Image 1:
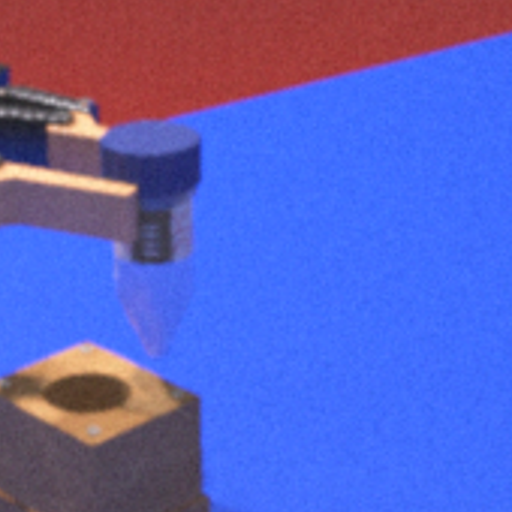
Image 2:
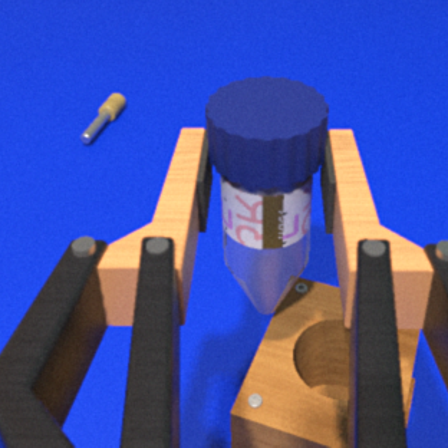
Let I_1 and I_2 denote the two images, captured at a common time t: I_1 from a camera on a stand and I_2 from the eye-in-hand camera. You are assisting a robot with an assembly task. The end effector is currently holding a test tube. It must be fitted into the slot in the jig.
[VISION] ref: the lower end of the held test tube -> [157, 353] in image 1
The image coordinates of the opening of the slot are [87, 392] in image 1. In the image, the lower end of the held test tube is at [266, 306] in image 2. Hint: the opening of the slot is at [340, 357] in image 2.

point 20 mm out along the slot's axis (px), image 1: [85, 336]
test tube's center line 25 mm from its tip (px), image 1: [155, 283]
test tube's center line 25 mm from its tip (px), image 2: [266, 248]
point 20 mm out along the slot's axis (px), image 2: [344, 311]
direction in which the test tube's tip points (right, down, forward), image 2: [0.00, 0.86, 0.51]
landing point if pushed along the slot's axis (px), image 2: [265, 321]
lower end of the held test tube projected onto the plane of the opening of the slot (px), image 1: [157, 372]
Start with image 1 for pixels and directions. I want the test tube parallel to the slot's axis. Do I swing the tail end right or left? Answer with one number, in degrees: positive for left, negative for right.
0
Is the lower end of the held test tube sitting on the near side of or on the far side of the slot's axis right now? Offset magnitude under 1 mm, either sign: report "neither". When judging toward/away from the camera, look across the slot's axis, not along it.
far side
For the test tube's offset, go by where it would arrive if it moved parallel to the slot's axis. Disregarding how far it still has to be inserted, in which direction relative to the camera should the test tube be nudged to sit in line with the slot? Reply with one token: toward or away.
toward
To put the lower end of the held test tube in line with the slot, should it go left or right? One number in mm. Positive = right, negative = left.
-23
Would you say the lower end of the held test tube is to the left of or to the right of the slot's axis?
right
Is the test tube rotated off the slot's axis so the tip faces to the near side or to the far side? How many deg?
1 deg to the near side
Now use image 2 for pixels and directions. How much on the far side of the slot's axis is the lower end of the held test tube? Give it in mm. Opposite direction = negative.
11
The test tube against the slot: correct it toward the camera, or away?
toward the camera
